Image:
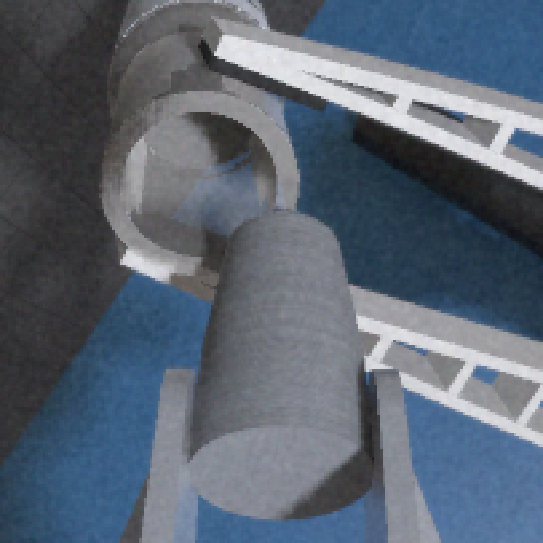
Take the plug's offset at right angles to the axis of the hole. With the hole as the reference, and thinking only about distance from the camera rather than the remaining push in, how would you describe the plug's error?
Further from the camera than the target
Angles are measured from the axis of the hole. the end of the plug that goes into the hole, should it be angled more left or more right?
left
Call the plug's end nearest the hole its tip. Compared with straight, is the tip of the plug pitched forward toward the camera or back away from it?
The tip is pitched forward toward the camera.
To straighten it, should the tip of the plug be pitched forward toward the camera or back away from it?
The tip should be pitched back away from the camera.
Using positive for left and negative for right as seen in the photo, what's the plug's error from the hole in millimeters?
-9.5 mm
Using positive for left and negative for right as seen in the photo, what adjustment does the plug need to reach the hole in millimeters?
+9.5 mm
